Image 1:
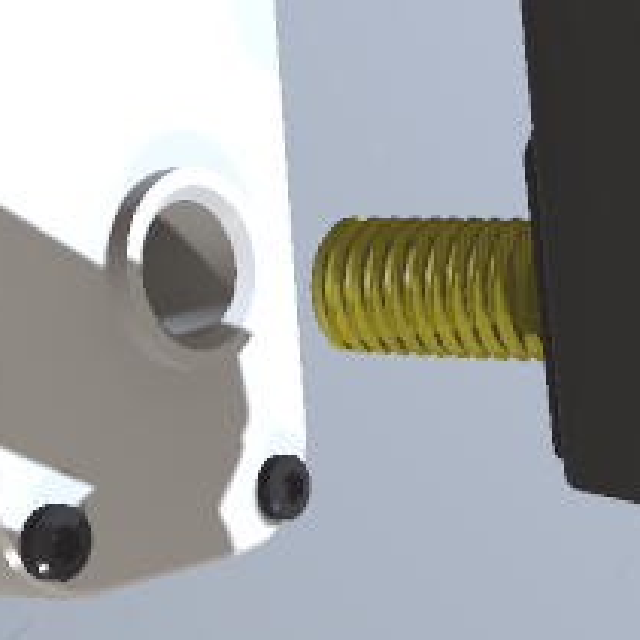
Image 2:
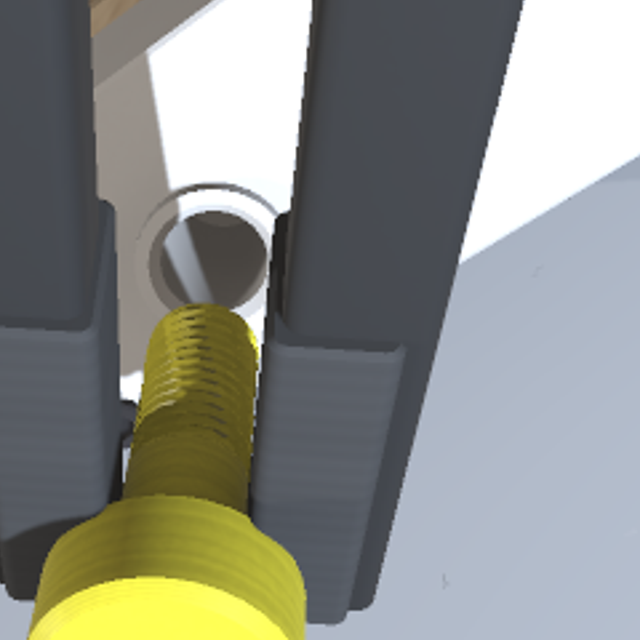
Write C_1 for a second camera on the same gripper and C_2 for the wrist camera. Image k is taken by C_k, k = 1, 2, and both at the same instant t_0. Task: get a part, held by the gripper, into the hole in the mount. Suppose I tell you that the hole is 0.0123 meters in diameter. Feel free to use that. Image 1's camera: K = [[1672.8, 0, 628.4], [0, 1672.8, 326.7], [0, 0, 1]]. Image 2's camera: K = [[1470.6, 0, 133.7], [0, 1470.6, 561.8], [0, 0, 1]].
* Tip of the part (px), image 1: (346, 284)
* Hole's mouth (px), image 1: (200, 268)
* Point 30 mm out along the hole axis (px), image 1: (485, 249)
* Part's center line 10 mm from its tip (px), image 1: (448, 287)
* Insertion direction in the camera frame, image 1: [-0.89, 0.04, 0.46]
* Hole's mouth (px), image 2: (213, 266)
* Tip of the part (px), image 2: (203, 348)
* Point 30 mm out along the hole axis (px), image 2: (198, 390)
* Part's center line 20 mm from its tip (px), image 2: (189, 460)
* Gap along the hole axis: 14.0 mm
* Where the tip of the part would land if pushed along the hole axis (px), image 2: (210, 294)
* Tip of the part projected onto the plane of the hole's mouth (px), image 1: (221, 291)
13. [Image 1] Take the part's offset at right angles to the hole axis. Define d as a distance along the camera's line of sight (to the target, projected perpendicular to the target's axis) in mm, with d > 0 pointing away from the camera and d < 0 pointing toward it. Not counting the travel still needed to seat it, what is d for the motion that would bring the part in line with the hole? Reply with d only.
-2.6
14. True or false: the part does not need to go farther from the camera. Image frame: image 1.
True
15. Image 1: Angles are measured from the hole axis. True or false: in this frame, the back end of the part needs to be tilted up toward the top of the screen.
True
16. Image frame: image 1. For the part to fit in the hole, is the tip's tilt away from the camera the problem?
No
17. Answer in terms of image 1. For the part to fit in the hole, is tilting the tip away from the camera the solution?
Yes
